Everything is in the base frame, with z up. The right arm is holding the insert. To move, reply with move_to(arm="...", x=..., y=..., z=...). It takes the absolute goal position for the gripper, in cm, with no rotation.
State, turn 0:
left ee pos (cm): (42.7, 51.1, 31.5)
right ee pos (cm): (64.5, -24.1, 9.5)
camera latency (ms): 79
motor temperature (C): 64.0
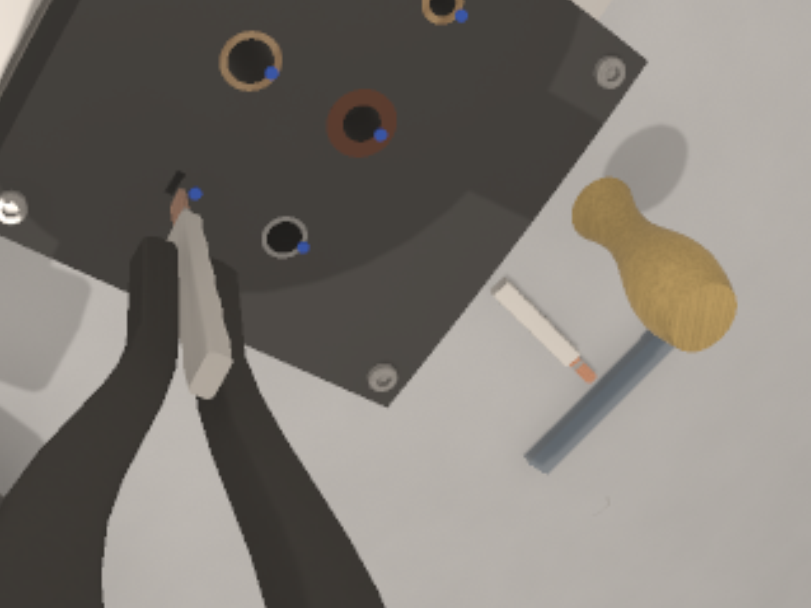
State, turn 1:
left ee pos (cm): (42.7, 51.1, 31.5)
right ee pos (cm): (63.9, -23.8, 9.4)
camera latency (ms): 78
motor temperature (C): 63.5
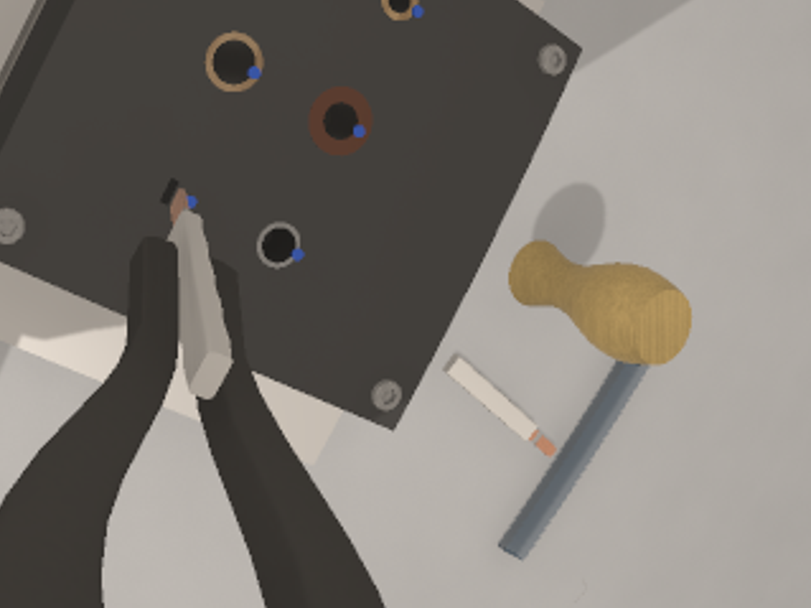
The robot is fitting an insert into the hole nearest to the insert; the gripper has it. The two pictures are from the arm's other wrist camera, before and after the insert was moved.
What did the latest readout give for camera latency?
78 ms
